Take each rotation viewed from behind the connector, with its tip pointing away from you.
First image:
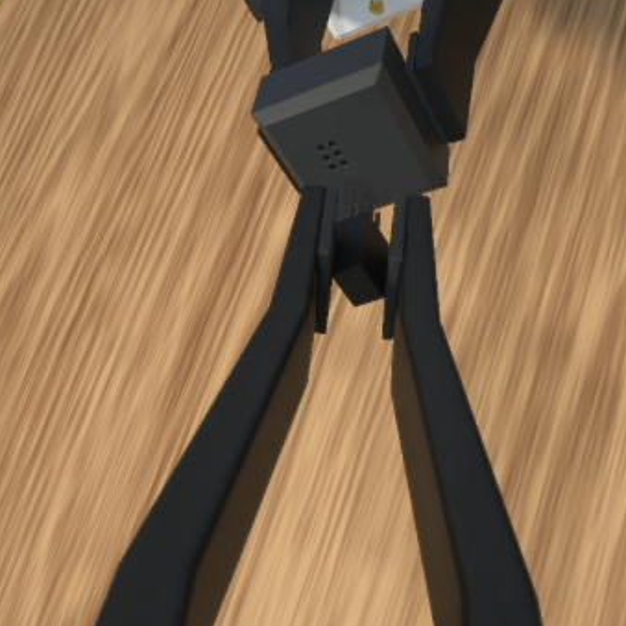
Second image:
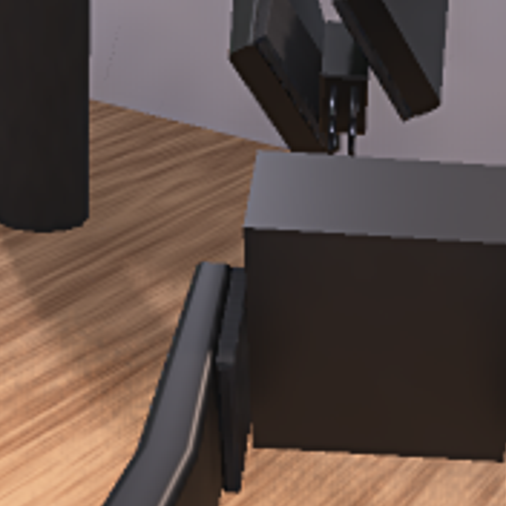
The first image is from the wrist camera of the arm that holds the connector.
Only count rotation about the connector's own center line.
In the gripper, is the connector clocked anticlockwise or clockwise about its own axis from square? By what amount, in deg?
32 deg anticlockwise
